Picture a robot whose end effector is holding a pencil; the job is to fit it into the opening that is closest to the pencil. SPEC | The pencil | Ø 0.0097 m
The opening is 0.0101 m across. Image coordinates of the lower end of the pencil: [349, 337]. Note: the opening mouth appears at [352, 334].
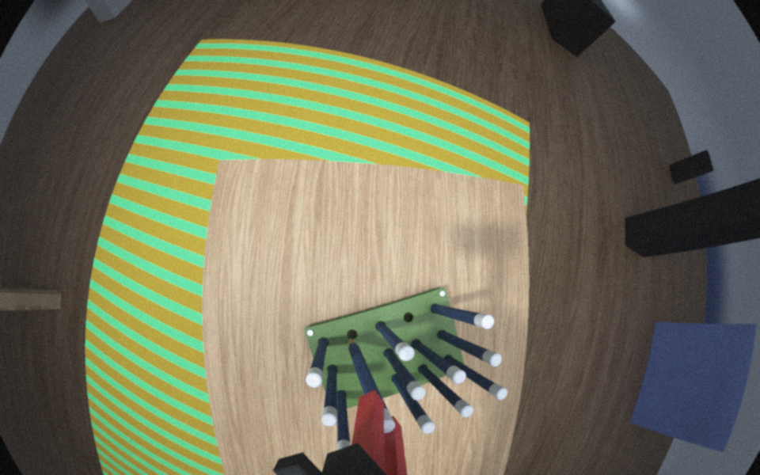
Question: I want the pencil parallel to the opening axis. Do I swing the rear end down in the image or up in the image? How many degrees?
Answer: 10 degrees up
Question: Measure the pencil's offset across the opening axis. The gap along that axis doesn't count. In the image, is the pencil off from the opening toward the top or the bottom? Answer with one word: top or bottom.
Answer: bottom
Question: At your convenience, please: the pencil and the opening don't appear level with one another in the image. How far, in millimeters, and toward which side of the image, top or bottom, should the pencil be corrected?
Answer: Toward the top, 1.7 mm
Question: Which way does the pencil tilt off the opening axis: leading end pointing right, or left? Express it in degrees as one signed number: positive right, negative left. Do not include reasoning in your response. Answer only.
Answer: -6
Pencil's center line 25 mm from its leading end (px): [353, 348]
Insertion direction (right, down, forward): [-0.16, 0.13, 0.98]
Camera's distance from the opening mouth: 26.9 cm
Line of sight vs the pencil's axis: 23 degrees
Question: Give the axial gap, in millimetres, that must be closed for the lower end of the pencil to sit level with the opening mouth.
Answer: Hard to tell when looking along the axis: about 0 to 16 mm. A look from the side would help.
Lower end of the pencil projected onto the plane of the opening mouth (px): [349, 336]
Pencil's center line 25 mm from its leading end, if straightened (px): [351, 343]
